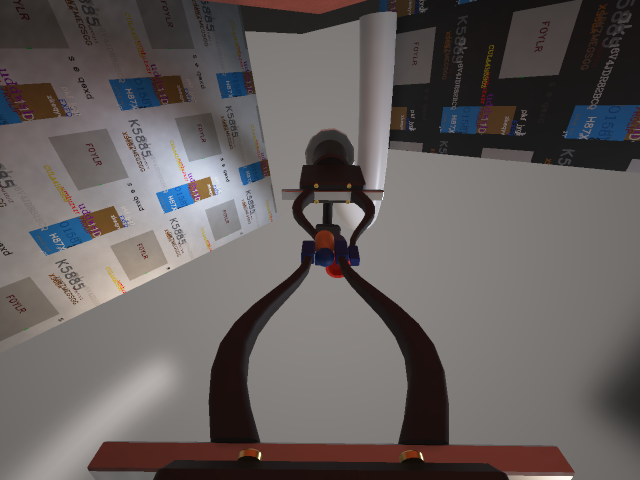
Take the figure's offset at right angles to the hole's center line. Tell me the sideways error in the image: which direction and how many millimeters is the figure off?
Left, 8 mm
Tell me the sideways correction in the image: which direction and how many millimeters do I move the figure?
Right, 8 mm
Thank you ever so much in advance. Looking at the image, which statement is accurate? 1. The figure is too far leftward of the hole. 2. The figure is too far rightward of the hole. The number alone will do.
1
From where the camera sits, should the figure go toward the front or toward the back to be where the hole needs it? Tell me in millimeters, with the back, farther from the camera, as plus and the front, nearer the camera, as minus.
+24 mm
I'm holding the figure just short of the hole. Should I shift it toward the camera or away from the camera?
I should shift it away from the camera.
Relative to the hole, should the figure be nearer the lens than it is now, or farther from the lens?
Farther
